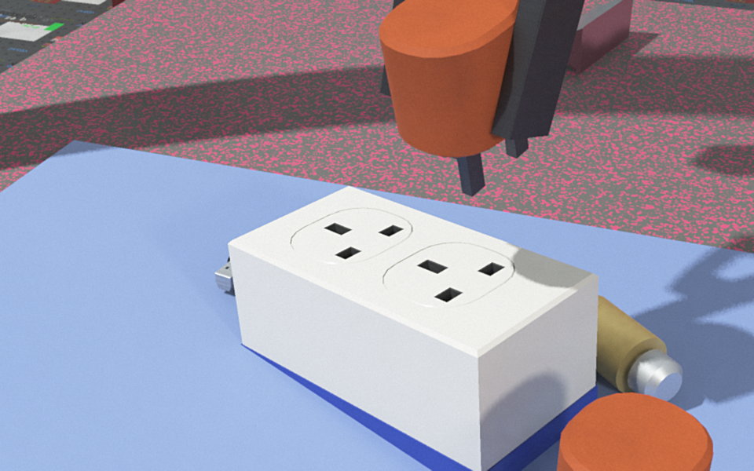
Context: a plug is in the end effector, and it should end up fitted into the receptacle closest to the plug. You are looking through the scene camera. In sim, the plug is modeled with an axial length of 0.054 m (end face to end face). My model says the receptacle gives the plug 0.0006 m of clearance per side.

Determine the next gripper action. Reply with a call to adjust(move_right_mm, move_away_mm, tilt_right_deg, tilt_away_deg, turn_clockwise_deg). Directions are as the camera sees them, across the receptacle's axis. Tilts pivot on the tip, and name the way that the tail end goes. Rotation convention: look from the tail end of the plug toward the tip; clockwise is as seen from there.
adjust(-9.1, 5.0, 6, 14, 0)
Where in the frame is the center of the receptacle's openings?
(448, 273)
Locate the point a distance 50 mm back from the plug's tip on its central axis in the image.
(452, 23)
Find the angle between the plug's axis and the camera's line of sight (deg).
53.4°
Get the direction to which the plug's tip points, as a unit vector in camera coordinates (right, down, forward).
[0.17, 0.75, 0.64]
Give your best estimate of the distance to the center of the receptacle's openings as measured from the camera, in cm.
36.0 cm
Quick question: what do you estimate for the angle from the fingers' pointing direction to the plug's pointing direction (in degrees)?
28.9°
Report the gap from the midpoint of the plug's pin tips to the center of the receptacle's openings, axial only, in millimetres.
42.6 mm
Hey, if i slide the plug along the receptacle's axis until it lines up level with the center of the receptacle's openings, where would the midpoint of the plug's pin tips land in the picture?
(476, 279)
